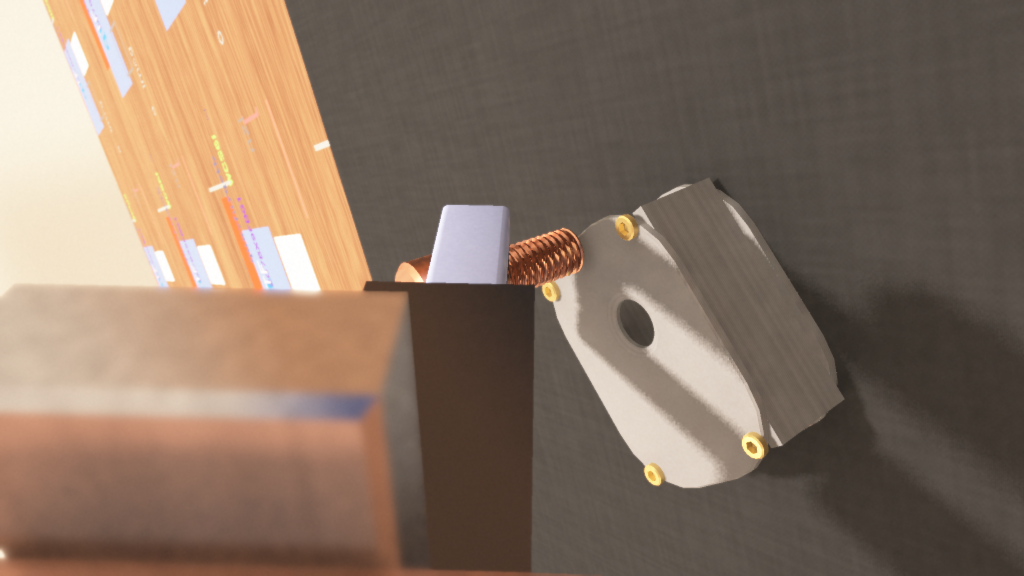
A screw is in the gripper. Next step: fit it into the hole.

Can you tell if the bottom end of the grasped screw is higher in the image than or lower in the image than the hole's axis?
higher
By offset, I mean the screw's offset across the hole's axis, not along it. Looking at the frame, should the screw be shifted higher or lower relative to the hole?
Lower
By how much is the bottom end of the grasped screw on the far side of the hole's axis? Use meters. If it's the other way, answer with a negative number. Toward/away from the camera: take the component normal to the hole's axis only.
0.0055
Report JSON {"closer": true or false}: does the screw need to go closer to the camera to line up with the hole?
{"closer": true}
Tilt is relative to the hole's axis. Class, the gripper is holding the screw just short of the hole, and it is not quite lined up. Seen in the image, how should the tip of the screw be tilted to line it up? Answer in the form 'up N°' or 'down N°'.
up 4°
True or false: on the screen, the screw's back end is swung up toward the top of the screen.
True
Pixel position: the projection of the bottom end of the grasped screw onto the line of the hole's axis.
x=626, y=328
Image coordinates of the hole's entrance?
x=631, y=325
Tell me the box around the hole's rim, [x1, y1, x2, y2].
[613, 301, 650, 349]
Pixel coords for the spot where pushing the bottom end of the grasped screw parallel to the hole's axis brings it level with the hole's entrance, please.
x=576, y=248
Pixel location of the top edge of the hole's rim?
x=620, y=302
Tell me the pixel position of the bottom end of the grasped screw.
x=571, y=250
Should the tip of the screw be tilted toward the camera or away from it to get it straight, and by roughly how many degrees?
Away from the camera, 3°
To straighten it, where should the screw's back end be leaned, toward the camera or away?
It should be leaned toward the camera.
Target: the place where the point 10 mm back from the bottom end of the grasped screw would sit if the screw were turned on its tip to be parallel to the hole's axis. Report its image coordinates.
x=534, y=266
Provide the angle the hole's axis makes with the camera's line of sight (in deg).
53
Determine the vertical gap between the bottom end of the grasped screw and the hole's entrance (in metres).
0.0014
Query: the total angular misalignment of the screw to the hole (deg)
5
